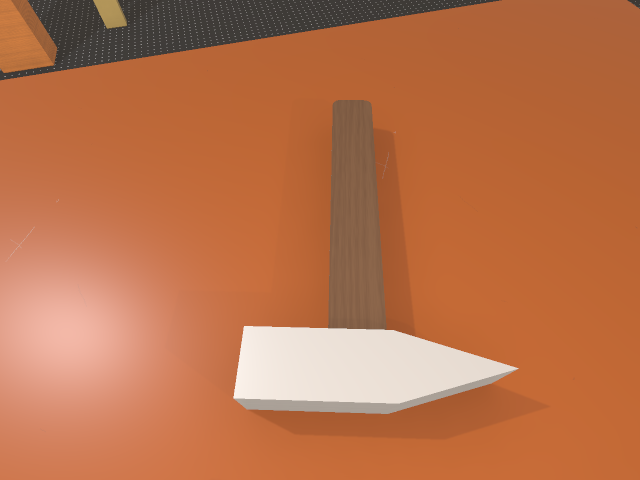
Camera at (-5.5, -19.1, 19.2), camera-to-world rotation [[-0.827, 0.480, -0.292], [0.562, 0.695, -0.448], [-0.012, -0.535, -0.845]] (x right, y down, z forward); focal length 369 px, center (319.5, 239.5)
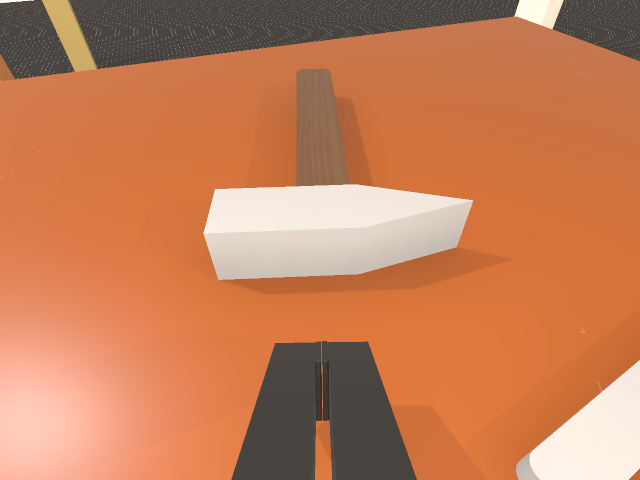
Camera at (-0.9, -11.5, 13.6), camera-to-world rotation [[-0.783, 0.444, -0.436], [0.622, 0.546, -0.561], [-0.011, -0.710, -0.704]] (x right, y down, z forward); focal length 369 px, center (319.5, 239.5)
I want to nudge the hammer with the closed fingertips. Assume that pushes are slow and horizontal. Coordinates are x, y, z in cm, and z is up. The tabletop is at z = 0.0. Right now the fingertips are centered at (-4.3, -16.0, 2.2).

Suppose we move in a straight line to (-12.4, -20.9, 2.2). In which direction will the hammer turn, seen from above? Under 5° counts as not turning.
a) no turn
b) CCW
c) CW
b
